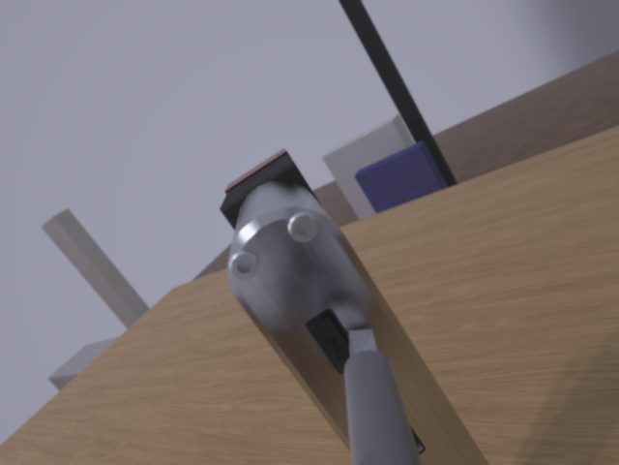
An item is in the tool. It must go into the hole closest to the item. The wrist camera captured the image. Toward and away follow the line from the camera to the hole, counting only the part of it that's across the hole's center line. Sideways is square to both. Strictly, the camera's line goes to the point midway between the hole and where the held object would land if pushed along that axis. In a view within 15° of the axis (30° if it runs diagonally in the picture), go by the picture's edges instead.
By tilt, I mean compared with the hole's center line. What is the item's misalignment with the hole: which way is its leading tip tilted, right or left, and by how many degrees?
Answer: Right, 8 degrees
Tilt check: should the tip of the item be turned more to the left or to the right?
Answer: left
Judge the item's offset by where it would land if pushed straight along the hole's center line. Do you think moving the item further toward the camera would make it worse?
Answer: No
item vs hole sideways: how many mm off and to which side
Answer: 3.6 mm, right
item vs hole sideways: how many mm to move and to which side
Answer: 3.6 mm, left
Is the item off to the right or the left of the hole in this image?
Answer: The right
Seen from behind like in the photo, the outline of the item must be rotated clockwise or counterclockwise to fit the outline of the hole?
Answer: counterclockwise
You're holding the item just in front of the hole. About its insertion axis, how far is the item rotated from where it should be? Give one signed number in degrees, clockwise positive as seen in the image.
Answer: +27°
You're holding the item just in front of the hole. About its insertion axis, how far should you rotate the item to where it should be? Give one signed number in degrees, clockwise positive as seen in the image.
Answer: -27°
